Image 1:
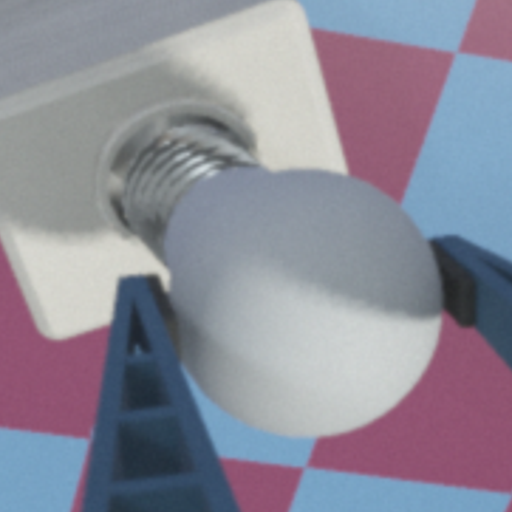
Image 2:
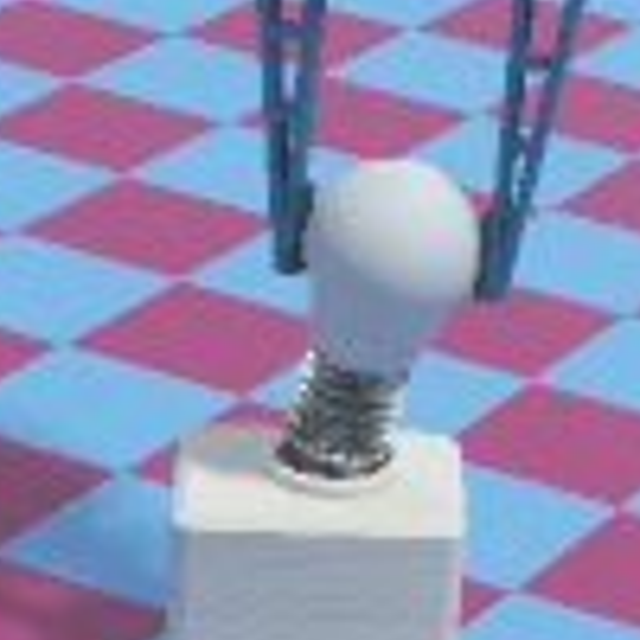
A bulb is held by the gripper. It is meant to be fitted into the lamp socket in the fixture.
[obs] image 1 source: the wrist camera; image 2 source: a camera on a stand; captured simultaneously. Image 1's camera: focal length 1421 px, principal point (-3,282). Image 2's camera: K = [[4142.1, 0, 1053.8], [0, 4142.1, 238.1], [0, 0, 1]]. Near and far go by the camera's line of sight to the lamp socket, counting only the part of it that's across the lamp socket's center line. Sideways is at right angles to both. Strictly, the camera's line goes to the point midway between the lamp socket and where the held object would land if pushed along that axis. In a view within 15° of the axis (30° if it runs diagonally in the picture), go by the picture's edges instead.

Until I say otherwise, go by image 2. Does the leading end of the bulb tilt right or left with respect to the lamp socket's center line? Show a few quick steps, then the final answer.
Leading end at (334,443)
30 mm back along its center line: (384,274)
If it were straight, that would be at (345,270)
The difference has a component of 39.9 px right
At about 6.48 px/mm, that's 39.9 / 6.48 = 6.2 mm
Its rear end leans asin(6.2 / 30) = 12° that way, so its leading end points left
Answer: Left
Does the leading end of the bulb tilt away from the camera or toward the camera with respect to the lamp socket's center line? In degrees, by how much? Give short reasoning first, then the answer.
If it were straight, the bulb would be seen about 65° from end-on
It's seen about 67° from end-on
Its rear end leans 67 - 65 = 2° away from the camera, so its leading end points toward the camera
Answer: 2 degrees toward
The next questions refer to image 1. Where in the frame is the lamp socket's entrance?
(181,181)
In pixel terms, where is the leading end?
(183,186)
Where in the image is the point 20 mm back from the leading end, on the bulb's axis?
(245,247)
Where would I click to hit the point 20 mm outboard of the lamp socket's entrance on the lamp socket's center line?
(209,258)
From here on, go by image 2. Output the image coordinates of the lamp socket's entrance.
(333,454)
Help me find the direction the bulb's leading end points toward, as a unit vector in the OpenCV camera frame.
[-0.31, 0.90, 0.30]
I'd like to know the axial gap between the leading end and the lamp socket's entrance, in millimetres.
1.7
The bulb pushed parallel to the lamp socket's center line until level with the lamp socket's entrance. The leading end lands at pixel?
(334,453)
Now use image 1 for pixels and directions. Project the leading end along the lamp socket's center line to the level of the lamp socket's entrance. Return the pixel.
(181,180)
